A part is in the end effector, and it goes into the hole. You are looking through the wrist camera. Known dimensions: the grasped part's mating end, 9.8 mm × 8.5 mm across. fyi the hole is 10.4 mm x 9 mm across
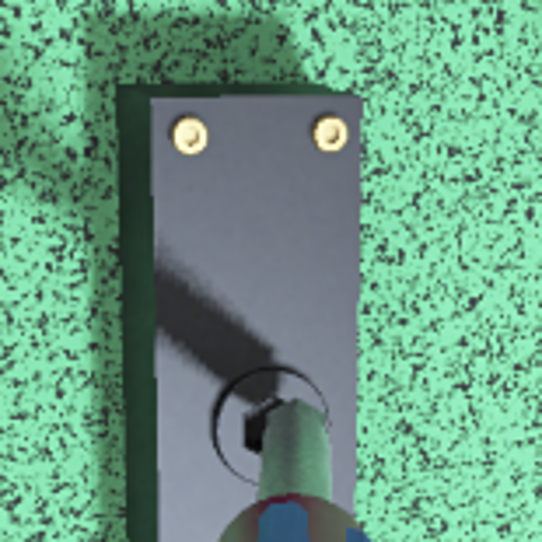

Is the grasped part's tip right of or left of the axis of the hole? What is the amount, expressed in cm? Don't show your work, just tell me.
0.0 cm
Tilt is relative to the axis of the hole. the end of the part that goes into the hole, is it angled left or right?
right
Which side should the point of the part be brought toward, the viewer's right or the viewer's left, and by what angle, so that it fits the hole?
The viewer's left, 16°
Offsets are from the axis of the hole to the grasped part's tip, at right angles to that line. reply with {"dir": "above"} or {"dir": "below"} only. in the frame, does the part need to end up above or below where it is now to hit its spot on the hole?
{"dir": "below"}
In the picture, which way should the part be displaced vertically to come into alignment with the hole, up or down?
Down
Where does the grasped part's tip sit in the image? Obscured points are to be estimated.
(296, 428)
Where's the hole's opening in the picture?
(273, 428)
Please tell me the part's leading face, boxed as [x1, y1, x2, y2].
[271, 402, 320, 453]
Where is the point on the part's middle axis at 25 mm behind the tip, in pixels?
(295, 471)
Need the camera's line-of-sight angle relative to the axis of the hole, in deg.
21
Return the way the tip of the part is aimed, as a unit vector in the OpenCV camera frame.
[-0.02, -0.32, 0.95]
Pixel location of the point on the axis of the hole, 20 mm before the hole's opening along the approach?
(308, 462)
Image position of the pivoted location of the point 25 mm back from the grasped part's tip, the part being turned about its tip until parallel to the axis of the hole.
(345, 472)
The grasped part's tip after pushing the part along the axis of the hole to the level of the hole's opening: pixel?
(273, 407)
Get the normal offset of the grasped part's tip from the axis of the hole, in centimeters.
0.3
